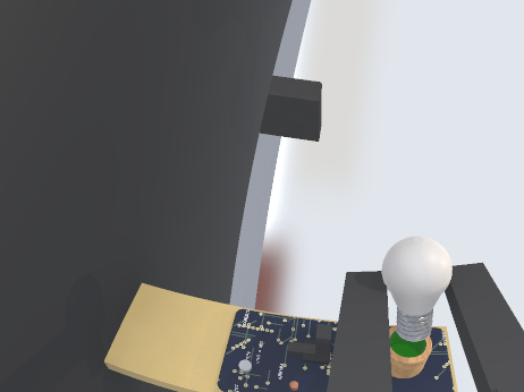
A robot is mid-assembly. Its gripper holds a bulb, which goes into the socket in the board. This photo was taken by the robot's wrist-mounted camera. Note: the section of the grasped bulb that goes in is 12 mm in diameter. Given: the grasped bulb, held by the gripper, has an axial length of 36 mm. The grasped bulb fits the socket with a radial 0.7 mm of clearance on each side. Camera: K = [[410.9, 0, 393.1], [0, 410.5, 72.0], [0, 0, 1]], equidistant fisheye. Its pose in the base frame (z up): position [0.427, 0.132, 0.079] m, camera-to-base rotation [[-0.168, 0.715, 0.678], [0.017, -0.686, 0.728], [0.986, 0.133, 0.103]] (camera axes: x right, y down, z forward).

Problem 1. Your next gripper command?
Tilt the bulb's tail end 13° right and 14° towards the camera, pivoting on its leading end. Shift the bulb 0.6 mm left and 1.4 mm away from the camera. Then guide it straight in.
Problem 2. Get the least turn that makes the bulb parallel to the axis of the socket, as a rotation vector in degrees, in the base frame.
[3, 7, 18]
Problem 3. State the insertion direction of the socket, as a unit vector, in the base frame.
[0.92, -0.39, 0.00]
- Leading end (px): (413, 331)
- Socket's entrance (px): (407, 342)
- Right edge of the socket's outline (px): (425, 348)
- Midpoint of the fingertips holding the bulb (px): (415, 280)
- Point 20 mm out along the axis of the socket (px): (419, 311)
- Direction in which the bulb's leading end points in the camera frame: [-0.02, 1.00, 0.06]
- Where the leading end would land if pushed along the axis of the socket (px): (408, 345)
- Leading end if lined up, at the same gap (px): (413, 328)
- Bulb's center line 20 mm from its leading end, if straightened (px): (426, 297)
